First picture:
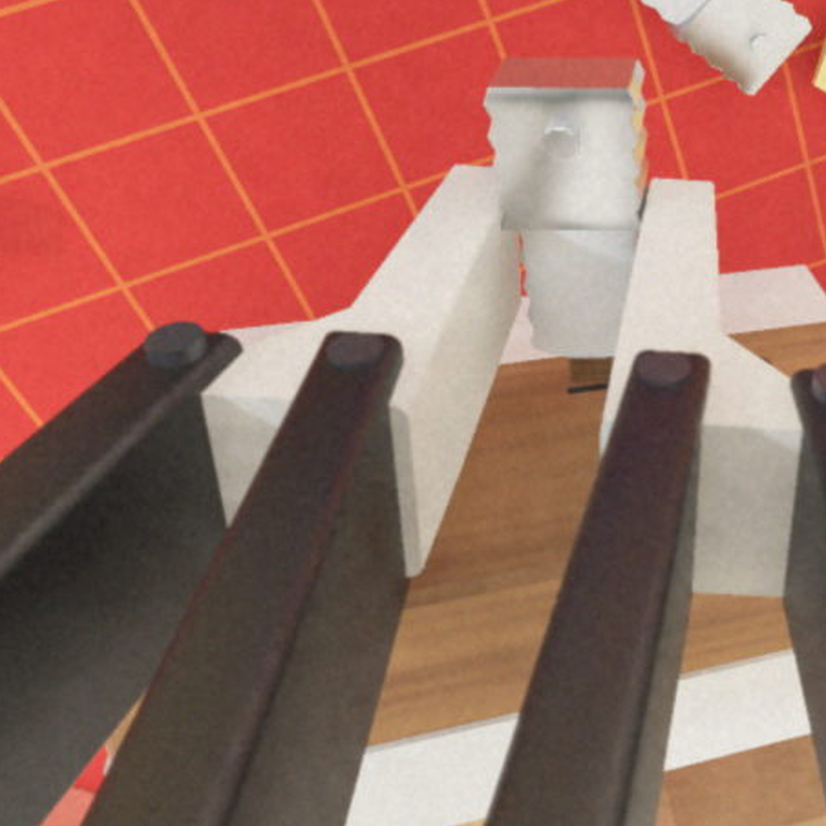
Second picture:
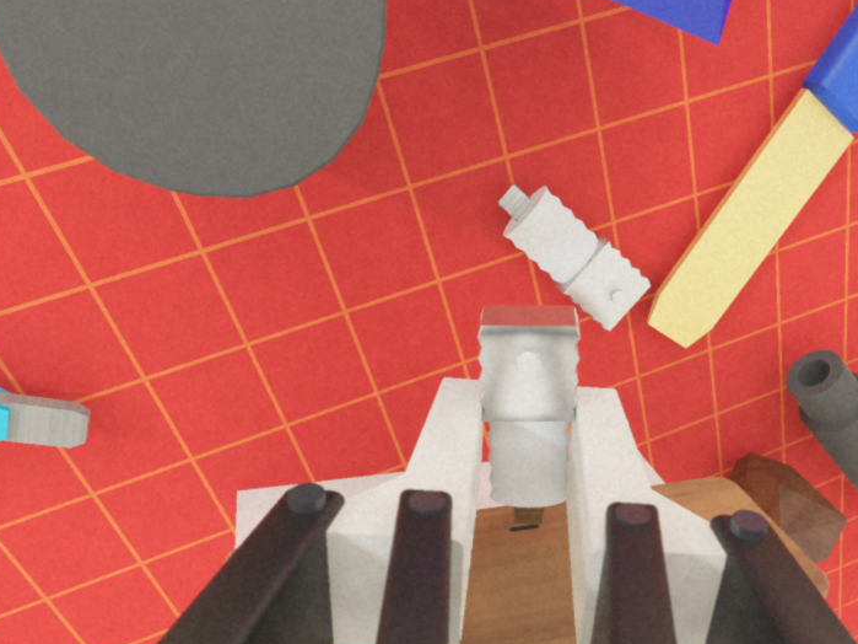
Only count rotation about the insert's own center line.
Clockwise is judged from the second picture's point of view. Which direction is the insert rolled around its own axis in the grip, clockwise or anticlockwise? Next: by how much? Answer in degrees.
0°
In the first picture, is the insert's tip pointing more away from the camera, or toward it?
Away
